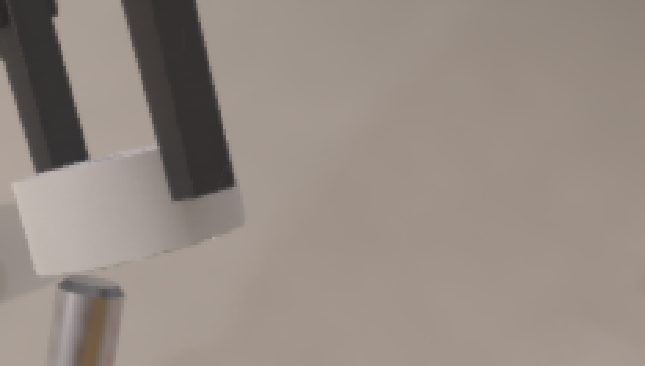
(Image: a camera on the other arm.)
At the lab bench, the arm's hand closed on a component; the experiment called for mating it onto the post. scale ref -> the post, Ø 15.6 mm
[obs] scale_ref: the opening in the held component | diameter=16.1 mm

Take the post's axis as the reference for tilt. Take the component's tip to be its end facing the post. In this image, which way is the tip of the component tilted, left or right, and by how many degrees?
Right, 23 degrees

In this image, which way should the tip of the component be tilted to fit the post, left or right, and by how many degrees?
Left, 23 degrees

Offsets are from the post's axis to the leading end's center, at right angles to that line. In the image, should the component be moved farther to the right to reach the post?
No

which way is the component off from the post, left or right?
right

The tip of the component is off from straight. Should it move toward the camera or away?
away

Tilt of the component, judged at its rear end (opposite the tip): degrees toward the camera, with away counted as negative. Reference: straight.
-3°

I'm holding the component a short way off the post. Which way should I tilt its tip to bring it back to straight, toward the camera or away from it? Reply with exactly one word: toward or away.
away
